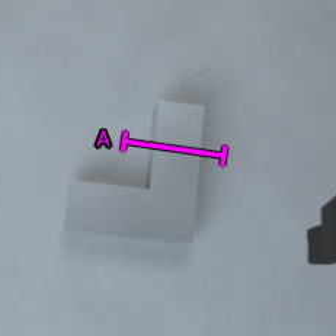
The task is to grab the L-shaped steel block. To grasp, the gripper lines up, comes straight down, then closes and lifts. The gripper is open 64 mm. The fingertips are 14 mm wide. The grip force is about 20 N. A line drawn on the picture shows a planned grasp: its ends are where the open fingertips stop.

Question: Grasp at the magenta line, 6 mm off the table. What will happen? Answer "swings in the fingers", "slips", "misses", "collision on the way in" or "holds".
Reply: holds
